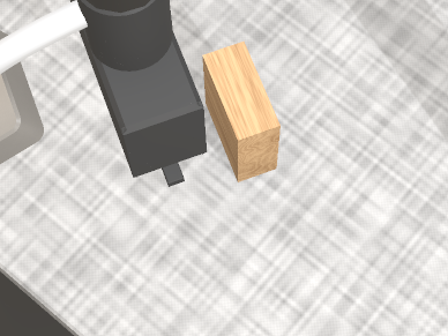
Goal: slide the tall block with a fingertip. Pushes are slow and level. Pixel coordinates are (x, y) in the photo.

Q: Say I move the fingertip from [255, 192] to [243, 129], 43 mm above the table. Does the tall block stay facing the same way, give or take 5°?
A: Yes.
